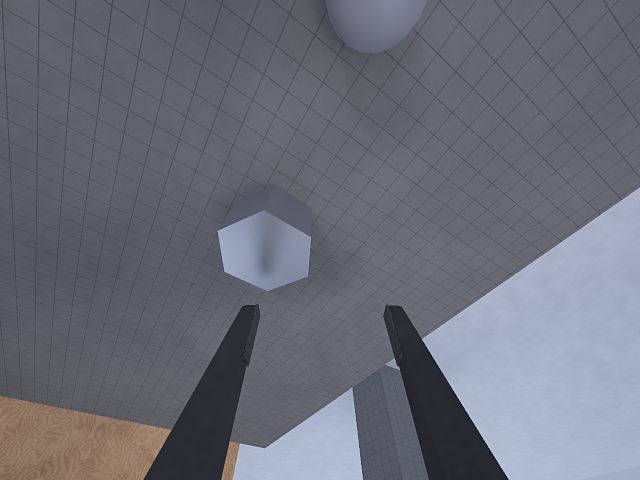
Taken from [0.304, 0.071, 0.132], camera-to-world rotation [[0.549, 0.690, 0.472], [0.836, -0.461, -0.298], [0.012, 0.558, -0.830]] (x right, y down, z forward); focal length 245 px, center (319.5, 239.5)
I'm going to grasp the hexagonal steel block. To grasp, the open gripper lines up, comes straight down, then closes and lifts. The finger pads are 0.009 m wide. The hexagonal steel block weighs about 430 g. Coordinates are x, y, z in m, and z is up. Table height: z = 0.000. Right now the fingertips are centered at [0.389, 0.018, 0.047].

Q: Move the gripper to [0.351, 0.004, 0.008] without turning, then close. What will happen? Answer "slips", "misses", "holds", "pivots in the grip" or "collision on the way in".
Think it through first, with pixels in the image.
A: Open fingertips: [212, 229] and [321, 230]
Their height above the table: 0.008 m
Way in: clear.
The fingers overlap it by 0.024 m from their tips.
Width at the pads: 0.044 m
Once gripped, the pads press on it head-on.
Weight: about 430 g
Center of mass: [270, 238], 0.001 m horizontally from the middle of where it's gripped
The pads can hold that.
Answer: holds

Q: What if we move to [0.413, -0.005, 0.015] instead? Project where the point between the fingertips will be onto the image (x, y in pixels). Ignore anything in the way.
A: [312, 304]

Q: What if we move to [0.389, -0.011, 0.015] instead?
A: [284, 287]

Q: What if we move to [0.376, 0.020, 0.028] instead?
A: [311, 266]
